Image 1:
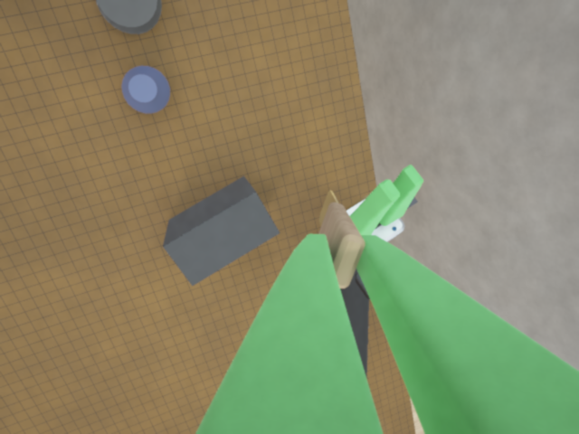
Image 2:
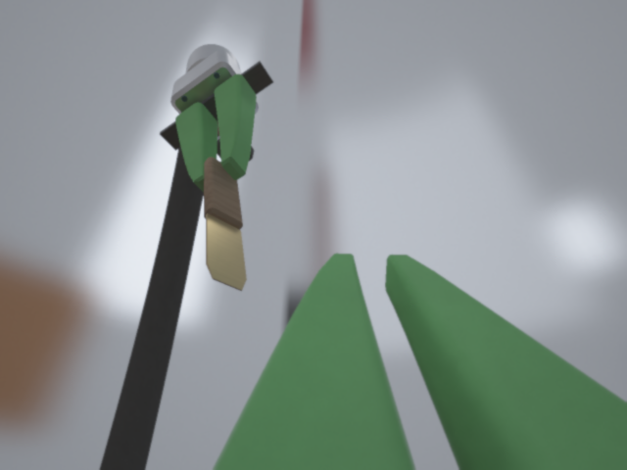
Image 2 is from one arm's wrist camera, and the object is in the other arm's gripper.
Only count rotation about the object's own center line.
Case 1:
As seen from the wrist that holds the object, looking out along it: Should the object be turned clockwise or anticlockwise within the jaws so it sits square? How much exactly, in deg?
Anticlockwise, 18 degrees
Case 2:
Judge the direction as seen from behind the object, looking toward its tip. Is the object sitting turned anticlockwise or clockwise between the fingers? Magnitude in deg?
Clockwise, 18 degrees
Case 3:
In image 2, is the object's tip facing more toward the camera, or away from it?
Toward
